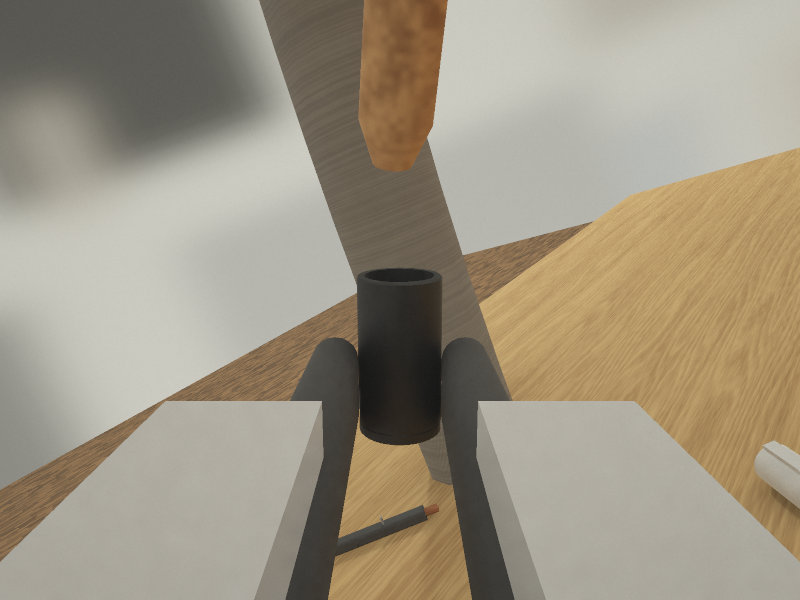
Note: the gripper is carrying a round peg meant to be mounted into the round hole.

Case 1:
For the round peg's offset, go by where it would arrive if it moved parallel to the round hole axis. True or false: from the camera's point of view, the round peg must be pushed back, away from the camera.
True

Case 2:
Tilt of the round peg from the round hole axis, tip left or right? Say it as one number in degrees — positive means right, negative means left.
-5

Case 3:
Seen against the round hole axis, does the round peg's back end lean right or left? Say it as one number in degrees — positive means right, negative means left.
5

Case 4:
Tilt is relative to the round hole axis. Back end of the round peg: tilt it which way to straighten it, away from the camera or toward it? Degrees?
Away from the camera, 21°

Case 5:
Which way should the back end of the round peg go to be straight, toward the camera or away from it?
Away from the camera, by 21°.

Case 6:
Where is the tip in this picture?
(392, 163)

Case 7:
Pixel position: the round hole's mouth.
(399, 275)

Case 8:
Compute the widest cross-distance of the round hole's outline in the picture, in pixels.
70 px

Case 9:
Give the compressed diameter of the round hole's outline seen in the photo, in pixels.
13 px

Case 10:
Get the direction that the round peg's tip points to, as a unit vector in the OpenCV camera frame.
[-0.09, 0.83, 0.55]

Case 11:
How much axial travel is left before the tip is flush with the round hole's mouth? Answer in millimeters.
22.9 mm

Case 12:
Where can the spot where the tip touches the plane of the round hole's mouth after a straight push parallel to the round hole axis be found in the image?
(393, 277)

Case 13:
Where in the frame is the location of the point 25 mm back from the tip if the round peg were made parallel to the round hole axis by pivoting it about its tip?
(391, 27)
